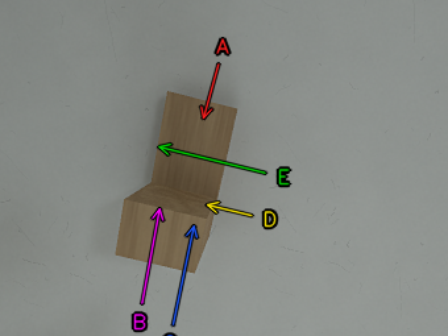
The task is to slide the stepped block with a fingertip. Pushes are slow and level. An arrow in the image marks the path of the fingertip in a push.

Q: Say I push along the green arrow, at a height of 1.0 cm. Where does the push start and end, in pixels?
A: From (265, 172) to (159, 146)

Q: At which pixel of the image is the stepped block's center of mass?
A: (180, 196)

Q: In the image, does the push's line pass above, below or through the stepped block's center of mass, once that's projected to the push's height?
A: Above it

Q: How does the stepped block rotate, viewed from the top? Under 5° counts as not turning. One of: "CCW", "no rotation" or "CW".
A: CCW
